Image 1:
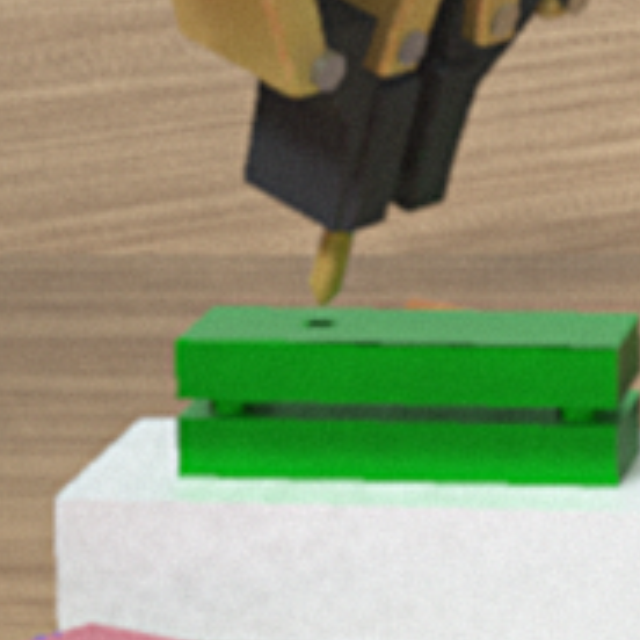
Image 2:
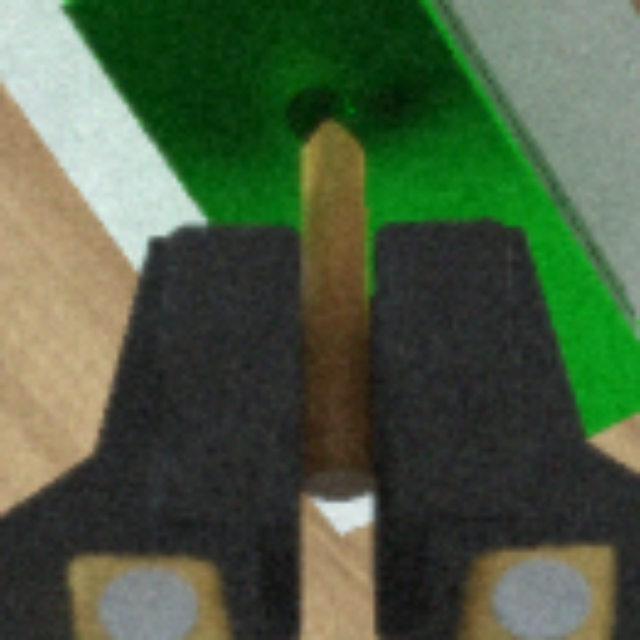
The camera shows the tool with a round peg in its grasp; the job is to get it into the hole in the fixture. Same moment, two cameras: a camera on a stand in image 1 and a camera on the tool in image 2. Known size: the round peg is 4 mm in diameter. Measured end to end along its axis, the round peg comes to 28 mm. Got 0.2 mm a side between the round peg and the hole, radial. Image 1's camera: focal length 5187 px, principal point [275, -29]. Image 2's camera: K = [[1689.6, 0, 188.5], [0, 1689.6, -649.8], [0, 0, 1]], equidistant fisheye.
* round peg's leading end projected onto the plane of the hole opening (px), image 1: [321, 322]
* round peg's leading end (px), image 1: [321, 302]
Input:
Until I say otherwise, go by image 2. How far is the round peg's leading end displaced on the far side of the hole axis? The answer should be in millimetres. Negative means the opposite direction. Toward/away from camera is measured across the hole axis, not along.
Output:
-0.1
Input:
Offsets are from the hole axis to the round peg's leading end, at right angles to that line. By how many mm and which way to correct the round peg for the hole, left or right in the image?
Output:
0.8 mm left
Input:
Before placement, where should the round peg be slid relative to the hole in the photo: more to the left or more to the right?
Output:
It should be slid more to the left.
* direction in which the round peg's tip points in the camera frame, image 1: [-0.21, 0.90, 0.39]
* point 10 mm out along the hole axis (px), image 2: [330, 186]
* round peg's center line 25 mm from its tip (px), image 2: [338, 443]
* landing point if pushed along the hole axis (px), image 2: [328, 111]
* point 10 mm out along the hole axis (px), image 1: [317, 242]
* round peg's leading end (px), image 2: [331, 128]
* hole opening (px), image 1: [319, 323]
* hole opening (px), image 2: [317, 114]
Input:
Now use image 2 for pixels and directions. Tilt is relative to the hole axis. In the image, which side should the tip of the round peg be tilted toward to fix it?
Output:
Left
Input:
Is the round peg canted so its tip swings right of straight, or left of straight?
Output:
Right
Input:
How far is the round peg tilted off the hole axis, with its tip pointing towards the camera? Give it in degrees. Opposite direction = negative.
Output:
+20
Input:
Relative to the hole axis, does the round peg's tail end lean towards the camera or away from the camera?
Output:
away
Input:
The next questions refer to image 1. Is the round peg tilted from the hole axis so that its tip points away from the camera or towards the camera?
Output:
away
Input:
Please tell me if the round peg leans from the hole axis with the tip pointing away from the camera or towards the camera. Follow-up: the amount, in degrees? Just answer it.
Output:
away, 16°
